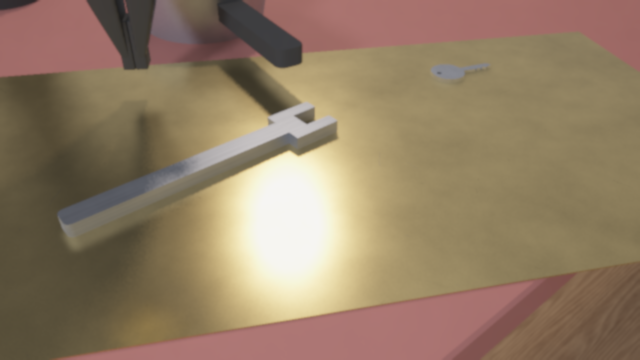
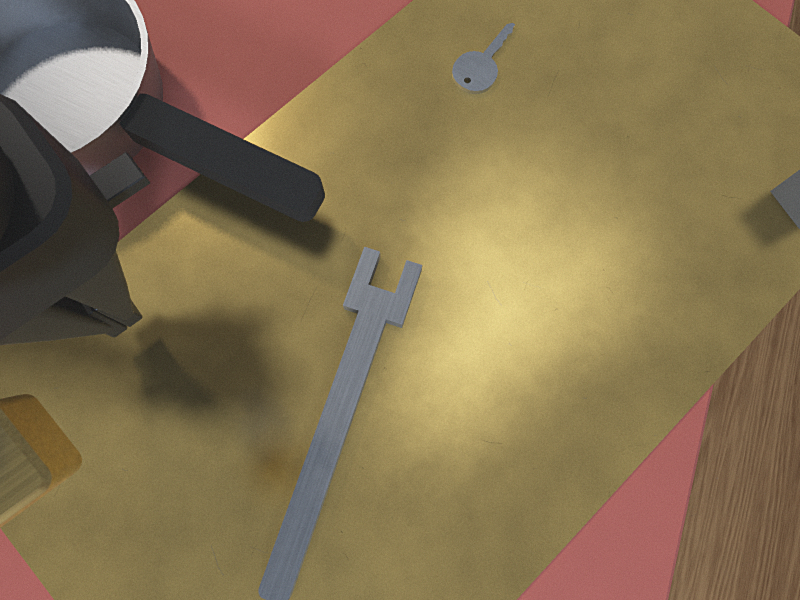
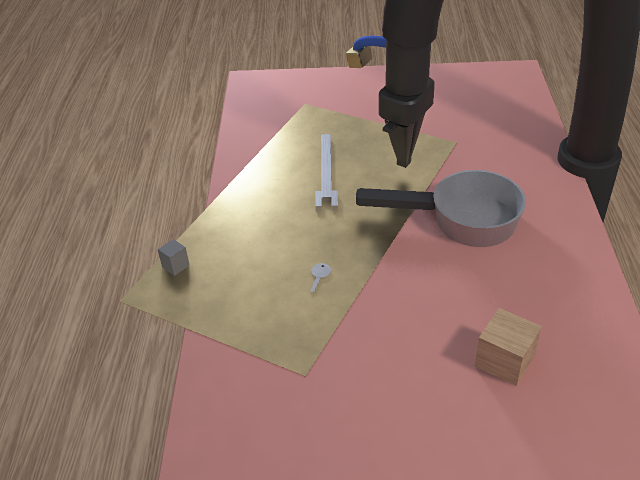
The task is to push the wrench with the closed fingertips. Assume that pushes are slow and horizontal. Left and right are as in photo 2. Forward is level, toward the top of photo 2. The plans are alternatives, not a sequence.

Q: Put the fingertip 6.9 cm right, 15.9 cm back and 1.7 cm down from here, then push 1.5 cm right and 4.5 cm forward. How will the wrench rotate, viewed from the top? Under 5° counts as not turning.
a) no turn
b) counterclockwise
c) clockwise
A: a

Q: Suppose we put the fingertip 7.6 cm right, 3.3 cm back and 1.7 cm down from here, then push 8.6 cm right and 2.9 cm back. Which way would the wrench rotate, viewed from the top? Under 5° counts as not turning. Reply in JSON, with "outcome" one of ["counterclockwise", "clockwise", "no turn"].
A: {"outcome": "counterclockwise"}

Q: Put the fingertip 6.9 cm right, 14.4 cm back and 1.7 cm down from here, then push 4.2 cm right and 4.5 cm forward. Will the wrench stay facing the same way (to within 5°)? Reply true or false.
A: false

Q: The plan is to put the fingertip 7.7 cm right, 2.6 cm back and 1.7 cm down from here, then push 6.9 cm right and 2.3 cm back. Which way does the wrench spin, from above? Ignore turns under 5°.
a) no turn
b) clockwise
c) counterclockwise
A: b

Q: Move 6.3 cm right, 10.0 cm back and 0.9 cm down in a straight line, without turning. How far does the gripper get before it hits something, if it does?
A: All the way

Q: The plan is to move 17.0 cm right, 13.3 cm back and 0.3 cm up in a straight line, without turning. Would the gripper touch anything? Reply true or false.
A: false
